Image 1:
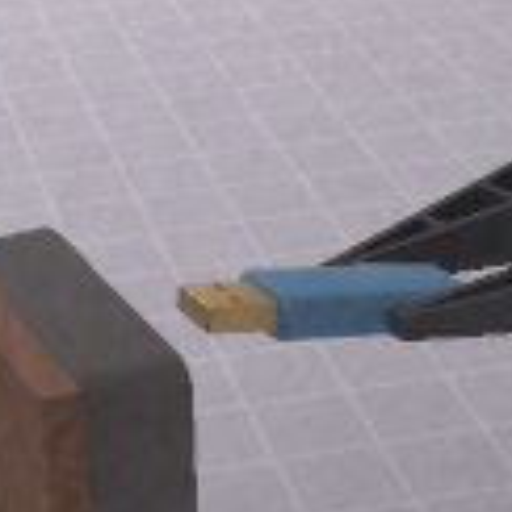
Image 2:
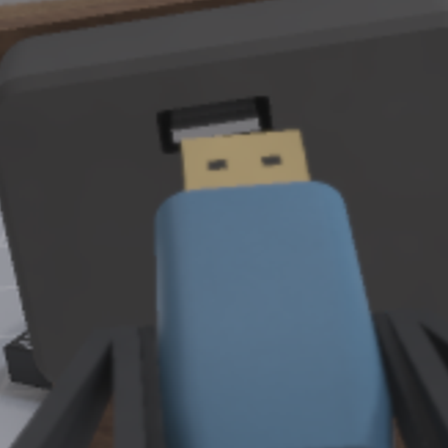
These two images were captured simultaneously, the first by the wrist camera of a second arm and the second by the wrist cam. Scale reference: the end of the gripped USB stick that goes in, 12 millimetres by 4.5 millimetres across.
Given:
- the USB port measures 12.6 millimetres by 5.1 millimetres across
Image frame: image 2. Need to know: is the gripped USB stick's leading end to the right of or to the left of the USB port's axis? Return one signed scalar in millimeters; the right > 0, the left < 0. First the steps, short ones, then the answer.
Tip at [241, 152], USB port at [215, 125]
Gap along the axis ≈ 12.6 mm
Pushed straight in, it lands at [234, 114]
Its miss has a component of 21.3 px to the right
Scale that way ≈ 9.09 px/mm
Offset = 21.3 / 9.09 = 2.3 mm
So: 2.3

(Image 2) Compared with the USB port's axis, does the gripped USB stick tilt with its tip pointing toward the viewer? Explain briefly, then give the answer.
Tip at [241, 152]
30 mm back along its center line: [264, 336]
If it were straight, that would be at [262, 276]
The difference has a component of 63.1 px away from the viewer
At about 10.81 px/mm, that's 63.1 / 10.81 = 5.8 mm
Its tail end leans asin(5.8 / 30) = 11° that way, so its tip points toward the viewer
So: yes

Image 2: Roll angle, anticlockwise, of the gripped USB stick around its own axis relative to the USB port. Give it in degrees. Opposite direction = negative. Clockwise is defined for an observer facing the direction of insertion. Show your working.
Across its tip, its midline runs from [182, 157] to [300, 148]
Matched to the USB port, that would run from [183, 160] to [300, 144]
So it's rolled about 4° clockwise
So: -4

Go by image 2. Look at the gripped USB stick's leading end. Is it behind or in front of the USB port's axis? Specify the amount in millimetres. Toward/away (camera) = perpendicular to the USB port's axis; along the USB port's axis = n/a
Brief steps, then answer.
Image 2: tip at [241, 152], USB port at [215, 125]
Image 1: tip at [193, 308], USB port at [125, 338]
Let g be the gap along the axis, d the offset away from image 2's camera, and s the offset to the right in image 2
s ≈ 2.3 mm
In image 2 it looks 3.1 mm out along the axis: 0.32 g + 0.95 d - 0.02 s = 3.1
In image 1 it looks 11.4 mm out along the axis: 0.94 g - 0.17 d - 0.28 s = 11.4
Solving: g = 12.6 mm, d = -0.9 mm
So: in front, 0.9 mm
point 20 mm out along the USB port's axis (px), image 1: [242, 309]
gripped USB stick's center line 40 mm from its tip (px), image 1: [409, 298]
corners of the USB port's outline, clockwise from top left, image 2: [155, 111], [268, 94], [274, 138], [162, 155]
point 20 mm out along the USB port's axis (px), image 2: [223, 190]
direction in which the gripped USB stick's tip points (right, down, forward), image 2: [-0.02, -0.60, 0.80]
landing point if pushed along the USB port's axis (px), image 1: [119, 326]

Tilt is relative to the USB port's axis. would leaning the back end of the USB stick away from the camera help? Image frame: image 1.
no

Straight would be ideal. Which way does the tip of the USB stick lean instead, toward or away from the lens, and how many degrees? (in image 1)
Toward the lens, 5°

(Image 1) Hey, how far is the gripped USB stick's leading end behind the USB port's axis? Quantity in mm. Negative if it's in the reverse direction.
1.6
